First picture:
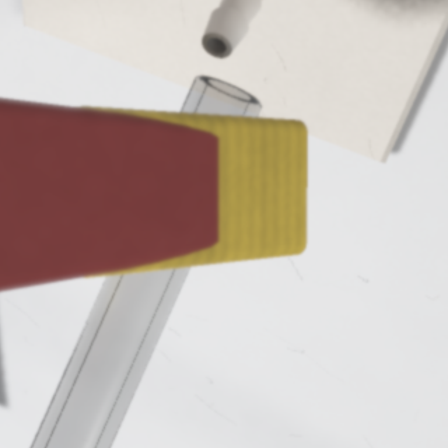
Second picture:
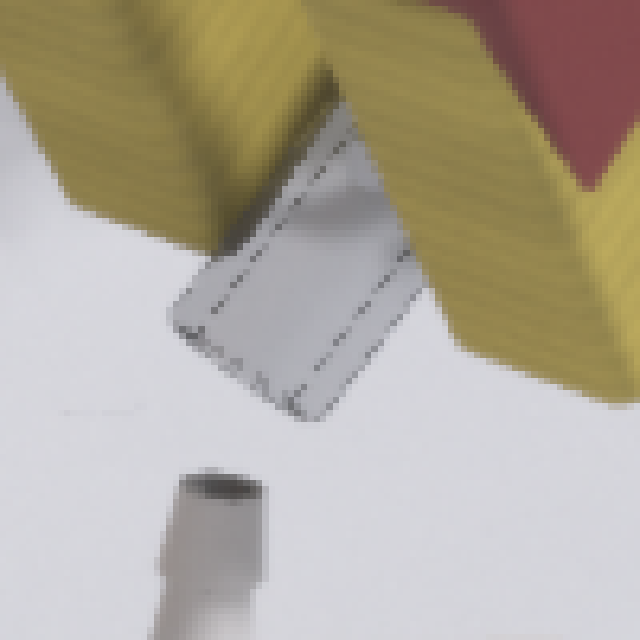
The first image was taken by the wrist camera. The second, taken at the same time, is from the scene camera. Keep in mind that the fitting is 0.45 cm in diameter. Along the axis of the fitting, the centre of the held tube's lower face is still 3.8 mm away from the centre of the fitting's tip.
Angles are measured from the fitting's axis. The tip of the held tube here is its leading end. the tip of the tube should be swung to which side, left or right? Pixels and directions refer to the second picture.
right
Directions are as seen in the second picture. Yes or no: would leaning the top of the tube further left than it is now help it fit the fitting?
yes
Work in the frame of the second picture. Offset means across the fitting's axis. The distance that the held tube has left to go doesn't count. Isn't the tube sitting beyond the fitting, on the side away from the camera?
Yes
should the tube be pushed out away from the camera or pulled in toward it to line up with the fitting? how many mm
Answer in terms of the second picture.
pulled in toward the camera, 4 mm
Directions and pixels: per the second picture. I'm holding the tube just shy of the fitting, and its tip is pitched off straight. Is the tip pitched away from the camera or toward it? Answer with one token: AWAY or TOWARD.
TOWARD
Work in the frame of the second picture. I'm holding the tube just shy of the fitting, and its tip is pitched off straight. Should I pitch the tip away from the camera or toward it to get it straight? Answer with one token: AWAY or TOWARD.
AWAY
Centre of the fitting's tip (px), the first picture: (216, 45)
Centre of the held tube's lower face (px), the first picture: (229, 89)
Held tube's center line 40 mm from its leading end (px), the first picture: (74, 438)
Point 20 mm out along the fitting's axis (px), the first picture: (140, 181)
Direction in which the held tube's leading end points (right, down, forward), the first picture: [0.41, -0.91, 0.00]
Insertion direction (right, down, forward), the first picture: [0.41, -0.75, 0.52]
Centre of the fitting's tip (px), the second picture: (222, 486)
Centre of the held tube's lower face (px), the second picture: (240, 373)
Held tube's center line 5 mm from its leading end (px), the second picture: (316, 274)
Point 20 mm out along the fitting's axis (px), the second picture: (284, 13)
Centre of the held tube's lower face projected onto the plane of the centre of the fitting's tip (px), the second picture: (229, 458)
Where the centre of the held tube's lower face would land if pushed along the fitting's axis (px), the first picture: (242, 66)
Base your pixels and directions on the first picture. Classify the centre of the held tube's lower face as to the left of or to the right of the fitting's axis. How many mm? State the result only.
Right, 3 mm
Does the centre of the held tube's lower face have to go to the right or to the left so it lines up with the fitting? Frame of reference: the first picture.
Left
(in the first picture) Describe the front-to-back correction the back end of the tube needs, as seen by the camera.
Leaning toward the camera
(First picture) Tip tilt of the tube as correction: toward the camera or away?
As correction, the tip should be tilted 32° away from the camera.
